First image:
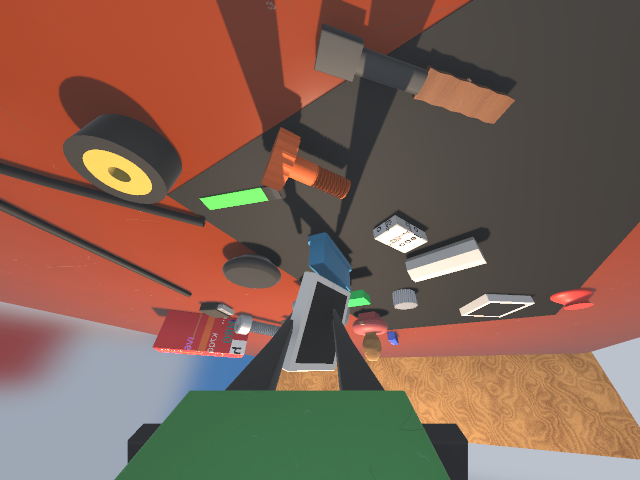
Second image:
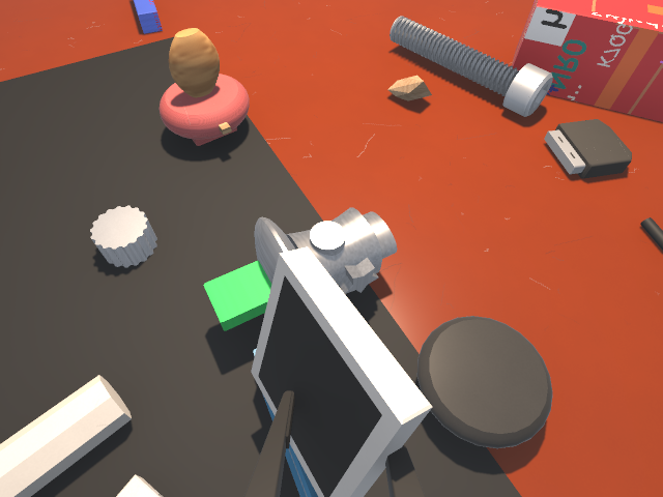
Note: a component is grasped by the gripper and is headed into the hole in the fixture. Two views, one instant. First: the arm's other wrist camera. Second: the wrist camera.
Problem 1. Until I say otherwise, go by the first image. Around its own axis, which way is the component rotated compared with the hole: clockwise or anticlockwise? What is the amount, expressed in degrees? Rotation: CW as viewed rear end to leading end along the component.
7° anticlockwise

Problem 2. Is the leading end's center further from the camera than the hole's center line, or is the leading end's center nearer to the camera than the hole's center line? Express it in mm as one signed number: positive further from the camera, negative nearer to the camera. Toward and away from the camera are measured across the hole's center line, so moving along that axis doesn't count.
-8

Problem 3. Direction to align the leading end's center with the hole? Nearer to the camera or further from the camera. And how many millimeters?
8 mm further

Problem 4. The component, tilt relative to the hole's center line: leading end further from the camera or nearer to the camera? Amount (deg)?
14° nearer

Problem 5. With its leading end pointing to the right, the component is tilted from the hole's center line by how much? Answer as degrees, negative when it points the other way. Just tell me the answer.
13

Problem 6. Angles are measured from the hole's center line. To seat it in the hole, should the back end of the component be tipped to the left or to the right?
right

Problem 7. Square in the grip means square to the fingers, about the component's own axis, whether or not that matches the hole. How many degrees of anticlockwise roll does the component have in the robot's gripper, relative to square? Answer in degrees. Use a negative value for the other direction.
34
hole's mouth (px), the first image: (331, 279)
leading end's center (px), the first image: (330, 282)
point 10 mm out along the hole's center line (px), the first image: (331, 290)
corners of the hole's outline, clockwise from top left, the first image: (310, 265), (323, 263), (349, 290), (338, 292)
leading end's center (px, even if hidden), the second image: (299, 433)
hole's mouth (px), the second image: (297, 414)
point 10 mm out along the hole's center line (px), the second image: (296, 407)
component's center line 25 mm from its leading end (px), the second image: (315, 396)
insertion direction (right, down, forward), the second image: [-0.02, 0.58, 0.82]
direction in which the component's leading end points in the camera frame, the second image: [-0.25, 0.74, 0.63]
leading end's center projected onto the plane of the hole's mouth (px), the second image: (299, 438)
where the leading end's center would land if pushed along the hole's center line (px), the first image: (330, 275)

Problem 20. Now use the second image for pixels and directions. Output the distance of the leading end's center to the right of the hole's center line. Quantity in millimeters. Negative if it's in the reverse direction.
1

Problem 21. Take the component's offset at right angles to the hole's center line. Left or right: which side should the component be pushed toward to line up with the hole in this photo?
left

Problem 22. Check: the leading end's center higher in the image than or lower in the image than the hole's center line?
lower

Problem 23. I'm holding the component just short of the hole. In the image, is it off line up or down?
down

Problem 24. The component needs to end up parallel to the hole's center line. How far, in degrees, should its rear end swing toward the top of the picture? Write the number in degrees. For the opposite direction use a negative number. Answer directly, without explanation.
-14

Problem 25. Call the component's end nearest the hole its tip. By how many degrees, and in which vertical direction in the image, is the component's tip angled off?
14° down
